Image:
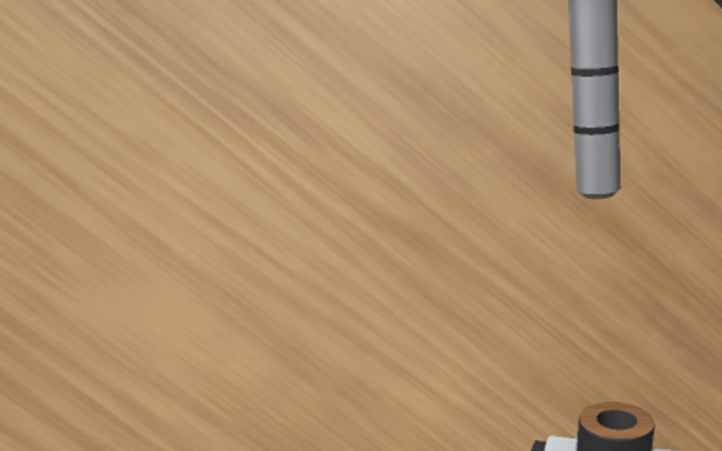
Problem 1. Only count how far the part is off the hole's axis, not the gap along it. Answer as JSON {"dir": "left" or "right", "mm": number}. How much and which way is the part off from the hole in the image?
{"dir": "left", "mm": 5.5}
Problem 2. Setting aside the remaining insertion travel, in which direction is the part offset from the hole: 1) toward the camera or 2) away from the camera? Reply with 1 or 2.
2
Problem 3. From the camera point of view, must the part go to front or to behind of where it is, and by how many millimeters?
To front, 1.6 mm
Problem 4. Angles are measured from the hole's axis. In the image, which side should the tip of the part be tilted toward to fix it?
Left
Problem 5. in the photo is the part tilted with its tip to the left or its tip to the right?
right
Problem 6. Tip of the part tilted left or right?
Right
